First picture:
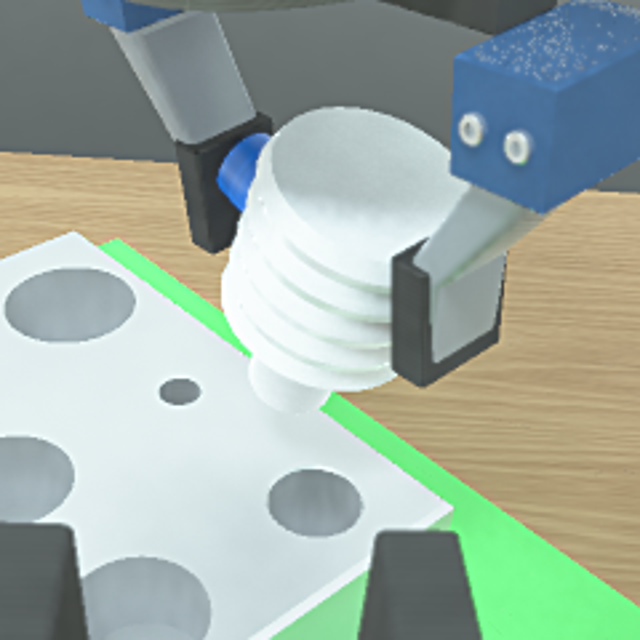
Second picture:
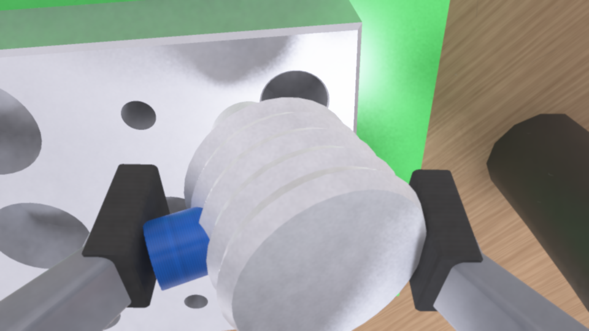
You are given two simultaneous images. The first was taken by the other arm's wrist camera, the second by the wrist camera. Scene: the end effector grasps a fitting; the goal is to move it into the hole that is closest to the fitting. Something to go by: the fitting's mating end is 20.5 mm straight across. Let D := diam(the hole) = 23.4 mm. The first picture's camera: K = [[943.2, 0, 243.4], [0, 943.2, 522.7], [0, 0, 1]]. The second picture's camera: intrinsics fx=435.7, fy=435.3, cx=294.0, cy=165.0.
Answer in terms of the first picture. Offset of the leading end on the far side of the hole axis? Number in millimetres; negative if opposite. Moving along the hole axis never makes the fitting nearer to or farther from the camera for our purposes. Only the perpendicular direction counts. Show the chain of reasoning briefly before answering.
The first picture: leading end at (289, 380), hole at (315, 500)
The second picture: leading end at (243, 131), hole at (294, 102)
Let g be the gap along the axis, d the offset away from the first picture's camera, and s the offset to the right in the first picture
s ≈ -8.6 mm
In the first picture it looks 27.8 mm out along the axis: 0.7 g + 0.72 d + 0.02 s = 27.8
In the second picture it looks 5.6 mm out along the axis: 0.5 g - 0.69 d - 0.52 s = 5.6
Solving: g = 23.9 mm, d = 15.7 mm
=> 15.7

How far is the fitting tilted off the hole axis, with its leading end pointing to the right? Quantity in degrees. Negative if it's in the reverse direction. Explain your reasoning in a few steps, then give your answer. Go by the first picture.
Leading end at (289, 380)
50 mm back along its center line: (360, 222)
If it were straight, that would be at (302, 183)
The difference has a component of 61.1 px to the right
At about 5.08 px/mm, that's 61.1 / 5.08 = 12.0 mm
Its rear end leans asin(12.0 / 50) = 14° that way, so its leading end points to the left
=> -14

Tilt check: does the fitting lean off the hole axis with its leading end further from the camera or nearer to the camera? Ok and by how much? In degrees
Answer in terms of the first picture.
Further, 11°
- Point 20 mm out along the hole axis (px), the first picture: (321, 439)
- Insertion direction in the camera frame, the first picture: [-0.02, 0.68, 0.74]
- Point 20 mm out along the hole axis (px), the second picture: (300, 134)
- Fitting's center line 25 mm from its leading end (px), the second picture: (273, 177)
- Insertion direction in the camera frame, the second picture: [-0.09, -0.61, 0.79]
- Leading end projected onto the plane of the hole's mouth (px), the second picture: (243, 92)
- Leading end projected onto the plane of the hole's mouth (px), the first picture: (284, 453)

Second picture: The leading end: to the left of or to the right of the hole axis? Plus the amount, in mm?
Left, 17.1 mm
